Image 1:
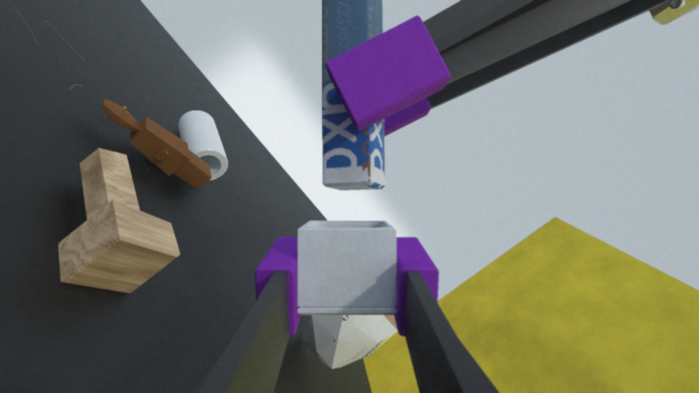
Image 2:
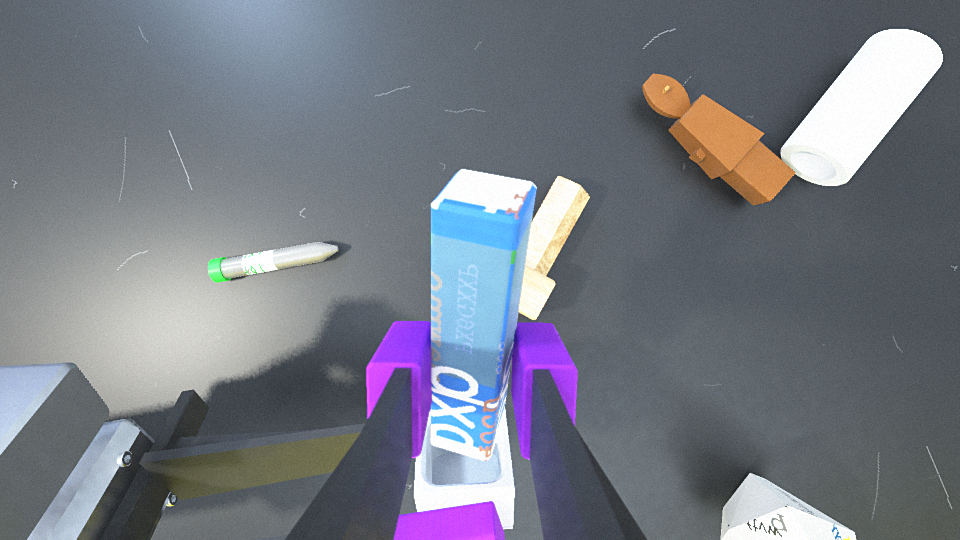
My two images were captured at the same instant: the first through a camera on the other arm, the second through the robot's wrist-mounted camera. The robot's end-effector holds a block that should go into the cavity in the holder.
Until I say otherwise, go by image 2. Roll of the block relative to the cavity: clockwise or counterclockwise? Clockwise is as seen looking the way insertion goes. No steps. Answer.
Clockwise

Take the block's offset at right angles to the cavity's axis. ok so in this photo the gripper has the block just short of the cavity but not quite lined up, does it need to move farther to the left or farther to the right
farther to the left

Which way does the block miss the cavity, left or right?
right

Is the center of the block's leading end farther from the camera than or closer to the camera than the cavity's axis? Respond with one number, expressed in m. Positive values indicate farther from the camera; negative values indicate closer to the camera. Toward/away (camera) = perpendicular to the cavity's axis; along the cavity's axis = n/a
-0.0024

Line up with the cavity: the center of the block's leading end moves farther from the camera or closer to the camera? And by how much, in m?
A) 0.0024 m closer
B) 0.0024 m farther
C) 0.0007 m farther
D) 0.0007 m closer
B

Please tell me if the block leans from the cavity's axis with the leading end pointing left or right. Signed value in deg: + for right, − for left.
-5

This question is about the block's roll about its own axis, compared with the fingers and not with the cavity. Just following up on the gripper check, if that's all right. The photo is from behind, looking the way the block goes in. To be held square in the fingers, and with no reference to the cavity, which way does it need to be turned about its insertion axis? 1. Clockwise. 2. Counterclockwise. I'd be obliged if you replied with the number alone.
2
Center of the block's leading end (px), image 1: (354, 188)
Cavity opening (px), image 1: (347, 223)
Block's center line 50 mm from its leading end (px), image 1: (353, 35)
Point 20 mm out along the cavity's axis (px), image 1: (347, 159)
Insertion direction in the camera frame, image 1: [0.00, 1.00, 0.01]
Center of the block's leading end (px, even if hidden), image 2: (468, 429)
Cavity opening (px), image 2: (462, 445)
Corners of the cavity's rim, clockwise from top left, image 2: (427, 417), (496, 412), (503, 478), (424, 483)
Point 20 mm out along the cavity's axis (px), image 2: (459, 402)
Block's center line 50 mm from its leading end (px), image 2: (479, 284)
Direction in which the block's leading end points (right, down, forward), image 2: [-0.06, 0.80, 0.59]
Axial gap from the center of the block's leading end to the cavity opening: 0.0111 m
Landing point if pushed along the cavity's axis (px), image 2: (469, 452)
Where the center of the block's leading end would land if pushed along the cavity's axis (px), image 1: (354, 223)

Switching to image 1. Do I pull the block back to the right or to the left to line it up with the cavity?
left

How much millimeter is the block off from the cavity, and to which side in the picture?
2.3 mm to the right
